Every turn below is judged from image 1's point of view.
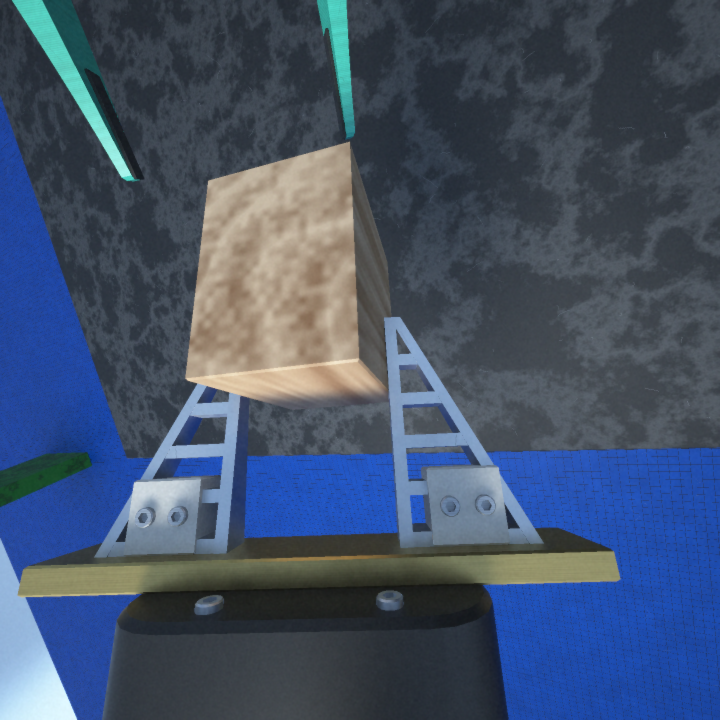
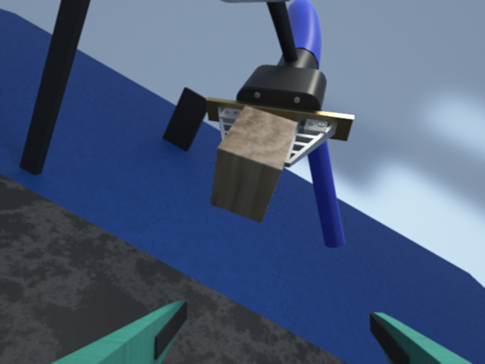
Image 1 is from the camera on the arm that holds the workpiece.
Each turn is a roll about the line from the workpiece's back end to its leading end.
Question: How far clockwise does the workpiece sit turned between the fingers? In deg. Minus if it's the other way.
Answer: -11
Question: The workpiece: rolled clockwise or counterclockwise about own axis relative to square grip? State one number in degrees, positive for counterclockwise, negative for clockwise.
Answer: 11
